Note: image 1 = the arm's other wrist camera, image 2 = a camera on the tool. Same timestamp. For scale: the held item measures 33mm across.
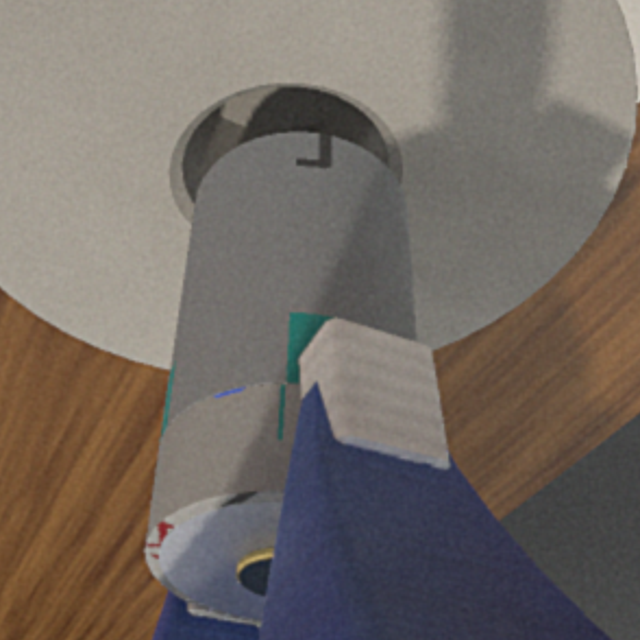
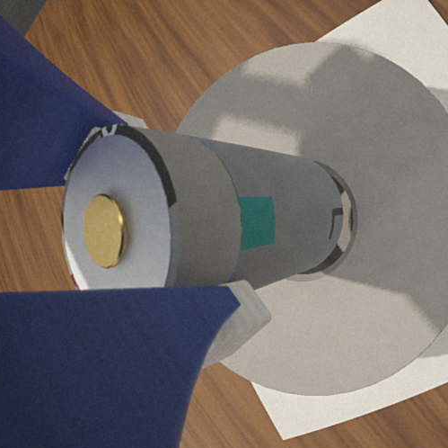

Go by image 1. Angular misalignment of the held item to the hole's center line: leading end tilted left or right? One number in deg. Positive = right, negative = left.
4
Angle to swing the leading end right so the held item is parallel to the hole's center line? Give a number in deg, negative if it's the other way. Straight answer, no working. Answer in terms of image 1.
-4
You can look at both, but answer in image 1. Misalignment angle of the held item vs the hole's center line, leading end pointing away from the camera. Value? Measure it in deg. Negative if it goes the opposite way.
1
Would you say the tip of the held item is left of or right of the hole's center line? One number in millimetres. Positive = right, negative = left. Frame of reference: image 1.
1.9
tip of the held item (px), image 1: (301, 215)
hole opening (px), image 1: (286, 178)
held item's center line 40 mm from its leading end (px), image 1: (292, 423)
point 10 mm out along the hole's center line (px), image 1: (289, 219)
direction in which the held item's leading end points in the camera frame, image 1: [0.07, -0.85, 0.52]
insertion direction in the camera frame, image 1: [-0.01, -0.86, 0.51]
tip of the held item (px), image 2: (289, 214)
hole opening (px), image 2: (298, 220)
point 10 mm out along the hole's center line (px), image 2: (283, 219)
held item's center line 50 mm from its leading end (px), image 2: (156, 226)
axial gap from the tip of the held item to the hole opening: 8.7 mm
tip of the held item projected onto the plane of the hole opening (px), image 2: (301, 215)
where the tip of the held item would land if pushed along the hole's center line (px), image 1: (298, 179)
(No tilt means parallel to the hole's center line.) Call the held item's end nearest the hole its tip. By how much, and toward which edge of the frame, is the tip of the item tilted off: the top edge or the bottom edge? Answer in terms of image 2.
4° toward the top edge
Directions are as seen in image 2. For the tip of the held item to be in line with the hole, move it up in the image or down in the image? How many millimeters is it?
down, 1.6 mm
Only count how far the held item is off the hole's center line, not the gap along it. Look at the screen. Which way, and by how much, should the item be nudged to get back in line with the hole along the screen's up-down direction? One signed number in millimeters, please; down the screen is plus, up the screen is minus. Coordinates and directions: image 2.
+1.6 mm
